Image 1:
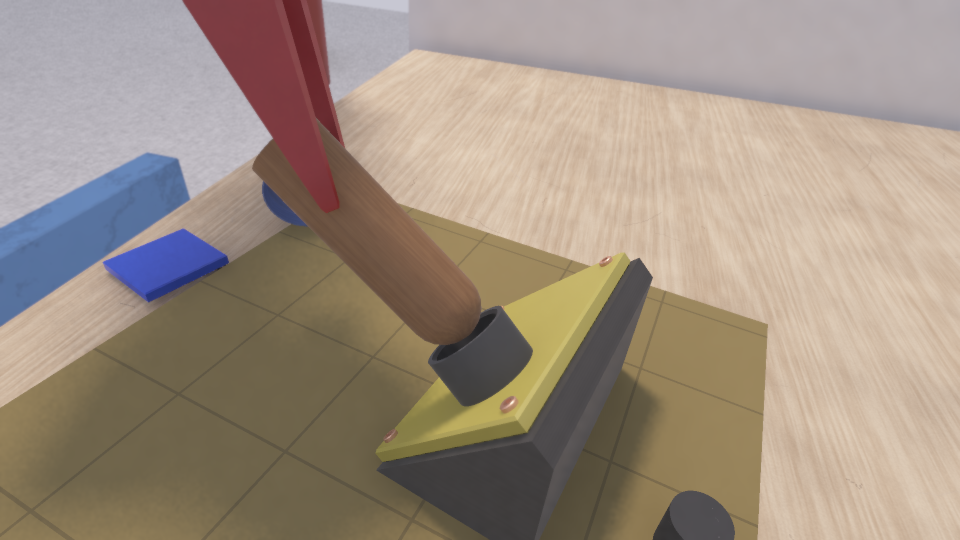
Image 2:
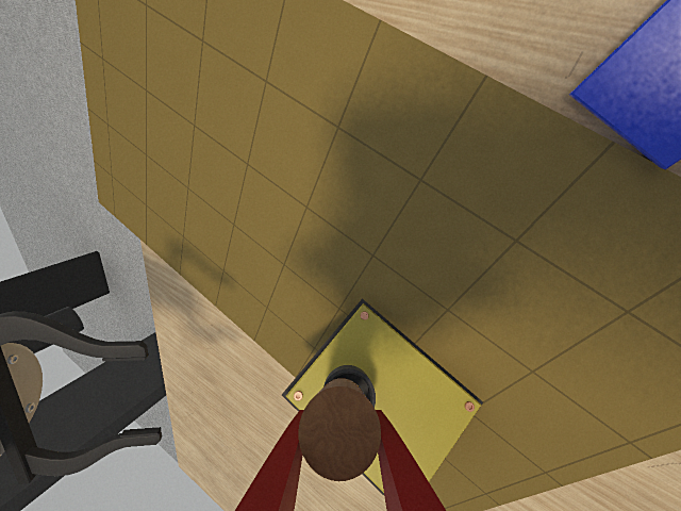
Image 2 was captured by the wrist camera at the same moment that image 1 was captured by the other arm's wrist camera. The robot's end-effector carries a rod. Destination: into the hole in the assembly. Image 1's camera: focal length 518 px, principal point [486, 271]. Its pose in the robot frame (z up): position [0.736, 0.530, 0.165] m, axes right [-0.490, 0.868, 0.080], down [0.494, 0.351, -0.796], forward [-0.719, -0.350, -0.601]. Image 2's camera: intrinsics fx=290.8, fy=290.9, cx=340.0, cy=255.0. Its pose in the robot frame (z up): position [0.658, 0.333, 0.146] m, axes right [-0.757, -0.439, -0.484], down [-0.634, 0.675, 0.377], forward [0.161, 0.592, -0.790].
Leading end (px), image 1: [468, 332]
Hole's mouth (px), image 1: [464, 334]
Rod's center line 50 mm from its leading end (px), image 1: [352, 213]
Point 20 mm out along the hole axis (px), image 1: [426, 283]
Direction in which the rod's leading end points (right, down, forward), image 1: [0.68, 0.72, 0.15]
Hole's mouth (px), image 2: [348, 397]
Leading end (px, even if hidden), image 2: [341, 401]
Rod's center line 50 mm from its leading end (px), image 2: [340, 416]
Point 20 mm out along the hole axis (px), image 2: [349, 407]
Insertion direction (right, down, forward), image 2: [0.00, 0.25, 0.97]
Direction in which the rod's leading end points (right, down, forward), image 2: [0.01, 0.36, 0.93]
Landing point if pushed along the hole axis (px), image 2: [341, 401]
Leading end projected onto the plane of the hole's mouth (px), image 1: [469, 333]
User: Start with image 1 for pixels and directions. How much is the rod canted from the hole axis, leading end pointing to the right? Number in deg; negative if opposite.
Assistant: +7
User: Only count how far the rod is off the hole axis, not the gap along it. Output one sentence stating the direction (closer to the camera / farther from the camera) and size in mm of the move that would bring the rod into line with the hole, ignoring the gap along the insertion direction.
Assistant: Move it 3.9 mm farther from the camera.
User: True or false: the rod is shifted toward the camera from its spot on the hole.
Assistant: True
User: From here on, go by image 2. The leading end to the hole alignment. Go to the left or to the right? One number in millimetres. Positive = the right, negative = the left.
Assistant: +3.7
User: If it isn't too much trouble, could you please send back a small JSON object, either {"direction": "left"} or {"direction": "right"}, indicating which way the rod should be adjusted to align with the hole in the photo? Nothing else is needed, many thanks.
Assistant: {"direction": "right"}
